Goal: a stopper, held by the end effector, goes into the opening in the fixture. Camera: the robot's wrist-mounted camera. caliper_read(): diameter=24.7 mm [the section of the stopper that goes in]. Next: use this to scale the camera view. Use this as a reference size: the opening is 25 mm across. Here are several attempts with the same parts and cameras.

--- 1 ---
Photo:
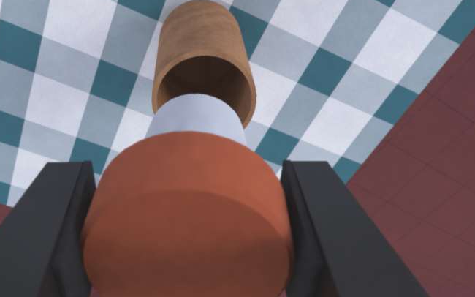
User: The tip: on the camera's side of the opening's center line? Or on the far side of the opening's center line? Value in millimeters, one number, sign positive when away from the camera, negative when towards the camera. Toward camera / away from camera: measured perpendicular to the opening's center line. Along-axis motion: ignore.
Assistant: -1
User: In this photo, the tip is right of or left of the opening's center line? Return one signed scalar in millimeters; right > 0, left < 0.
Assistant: -2
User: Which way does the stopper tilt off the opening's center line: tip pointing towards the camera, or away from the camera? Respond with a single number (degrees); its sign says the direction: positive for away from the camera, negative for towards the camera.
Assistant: 0

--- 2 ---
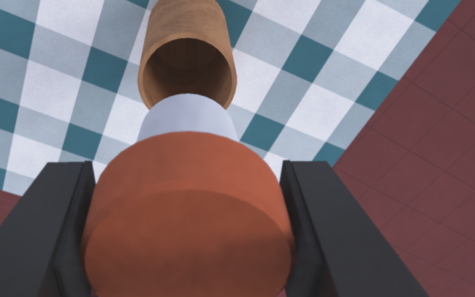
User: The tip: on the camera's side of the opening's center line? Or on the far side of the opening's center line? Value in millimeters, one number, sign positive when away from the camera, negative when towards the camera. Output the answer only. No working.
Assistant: 0
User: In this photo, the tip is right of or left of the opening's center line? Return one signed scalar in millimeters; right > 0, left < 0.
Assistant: 0
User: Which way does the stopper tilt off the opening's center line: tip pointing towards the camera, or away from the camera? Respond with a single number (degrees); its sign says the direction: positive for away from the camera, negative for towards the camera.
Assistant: 0

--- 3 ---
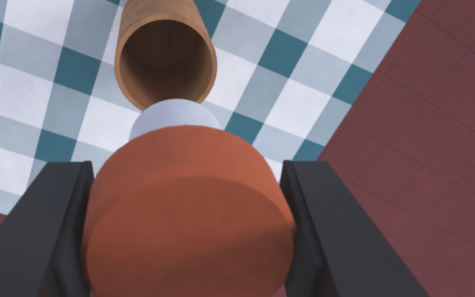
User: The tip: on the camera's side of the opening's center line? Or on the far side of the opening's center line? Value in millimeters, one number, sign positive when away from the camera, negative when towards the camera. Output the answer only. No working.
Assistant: +8
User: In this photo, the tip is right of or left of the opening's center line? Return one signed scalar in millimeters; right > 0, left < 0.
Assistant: 0
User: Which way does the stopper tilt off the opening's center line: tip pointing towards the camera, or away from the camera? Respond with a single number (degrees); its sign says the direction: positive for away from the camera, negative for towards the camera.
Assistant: 0

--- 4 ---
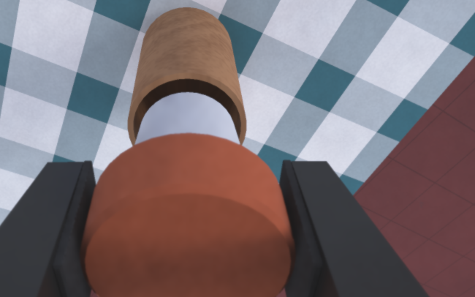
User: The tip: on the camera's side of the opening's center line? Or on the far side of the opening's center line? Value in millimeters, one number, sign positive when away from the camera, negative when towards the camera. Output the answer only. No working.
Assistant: 0
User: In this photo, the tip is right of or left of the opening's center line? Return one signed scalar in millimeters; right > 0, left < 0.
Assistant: 0
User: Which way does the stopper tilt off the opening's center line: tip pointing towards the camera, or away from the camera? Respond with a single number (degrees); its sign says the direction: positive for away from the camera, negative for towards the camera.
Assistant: 0

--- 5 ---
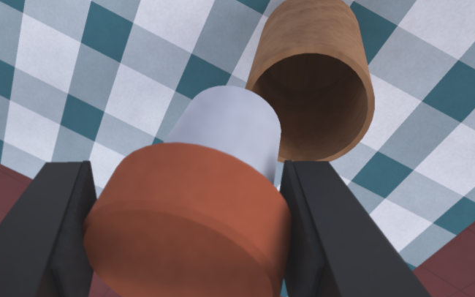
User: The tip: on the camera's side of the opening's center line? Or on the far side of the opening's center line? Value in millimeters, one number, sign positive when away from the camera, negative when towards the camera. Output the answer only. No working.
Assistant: +5
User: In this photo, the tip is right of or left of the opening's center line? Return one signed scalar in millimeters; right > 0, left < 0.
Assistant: -15
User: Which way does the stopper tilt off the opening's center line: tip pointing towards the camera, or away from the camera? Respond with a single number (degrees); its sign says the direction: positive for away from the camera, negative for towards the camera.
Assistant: -10

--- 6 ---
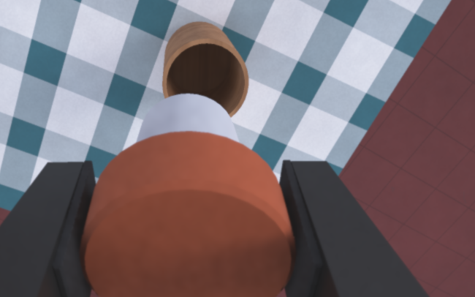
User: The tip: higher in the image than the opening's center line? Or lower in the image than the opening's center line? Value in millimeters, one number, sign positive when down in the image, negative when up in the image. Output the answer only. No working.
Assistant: +1
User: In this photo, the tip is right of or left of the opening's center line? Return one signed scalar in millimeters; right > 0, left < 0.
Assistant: -7
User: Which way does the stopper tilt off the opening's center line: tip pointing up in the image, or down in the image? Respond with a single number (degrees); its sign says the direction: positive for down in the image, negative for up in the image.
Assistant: -11

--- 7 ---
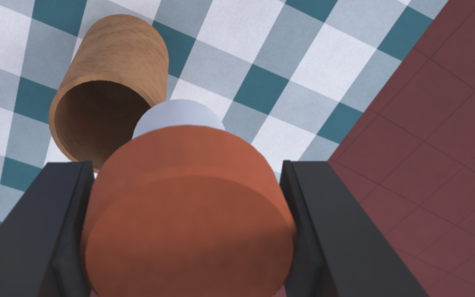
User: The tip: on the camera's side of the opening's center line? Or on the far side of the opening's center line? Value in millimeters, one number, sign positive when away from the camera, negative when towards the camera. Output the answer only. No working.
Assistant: -4
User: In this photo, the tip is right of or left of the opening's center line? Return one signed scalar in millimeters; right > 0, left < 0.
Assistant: +17
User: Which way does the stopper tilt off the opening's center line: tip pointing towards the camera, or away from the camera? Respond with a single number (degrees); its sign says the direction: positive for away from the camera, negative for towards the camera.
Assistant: +5

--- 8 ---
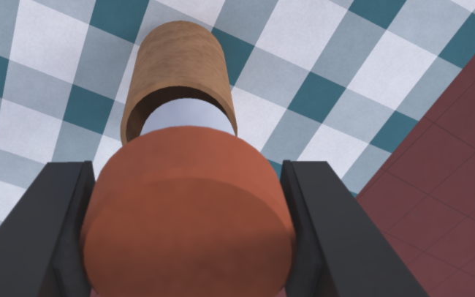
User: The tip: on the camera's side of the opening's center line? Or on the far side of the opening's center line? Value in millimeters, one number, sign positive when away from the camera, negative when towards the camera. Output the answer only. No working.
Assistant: 0
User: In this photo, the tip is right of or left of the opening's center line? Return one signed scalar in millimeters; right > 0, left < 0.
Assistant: +2
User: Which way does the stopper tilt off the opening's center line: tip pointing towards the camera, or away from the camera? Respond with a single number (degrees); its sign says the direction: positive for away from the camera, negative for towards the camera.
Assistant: +2
